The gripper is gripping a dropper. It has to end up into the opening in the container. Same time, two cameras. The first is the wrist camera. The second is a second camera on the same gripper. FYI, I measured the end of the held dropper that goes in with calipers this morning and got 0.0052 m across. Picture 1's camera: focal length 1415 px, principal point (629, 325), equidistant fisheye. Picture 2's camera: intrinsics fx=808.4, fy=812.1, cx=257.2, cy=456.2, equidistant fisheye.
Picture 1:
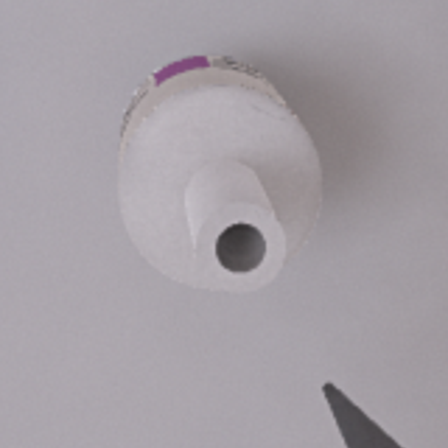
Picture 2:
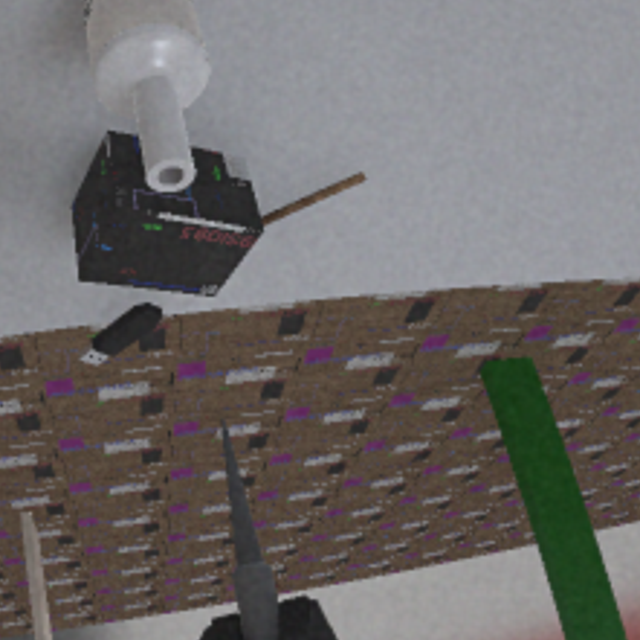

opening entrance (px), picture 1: (240, 248)
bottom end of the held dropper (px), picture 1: (328, 388)
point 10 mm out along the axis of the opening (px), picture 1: (247, 268)
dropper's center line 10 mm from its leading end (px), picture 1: (354, 425)
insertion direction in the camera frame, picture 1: [-0.34, -0.29, 0.90]
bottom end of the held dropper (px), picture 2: (223, 420)
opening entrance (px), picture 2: (171, 176)
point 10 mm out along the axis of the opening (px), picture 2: (177, 207)
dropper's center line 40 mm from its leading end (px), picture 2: (260, 617)
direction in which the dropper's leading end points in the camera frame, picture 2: [-0.19, -0.93, 0.31]
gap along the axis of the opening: 63 mm
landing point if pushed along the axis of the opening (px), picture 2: (175, 186)
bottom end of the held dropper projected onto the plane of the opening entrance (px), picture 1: (257, 221)
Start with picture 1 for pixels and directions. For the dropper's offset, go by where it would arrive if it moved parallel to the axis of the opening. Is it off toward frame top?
Yes
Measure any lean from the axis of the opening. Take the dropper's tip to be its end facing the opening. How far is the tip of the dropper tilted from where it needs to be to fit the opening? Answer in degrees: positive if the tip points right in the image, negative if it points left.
-3°
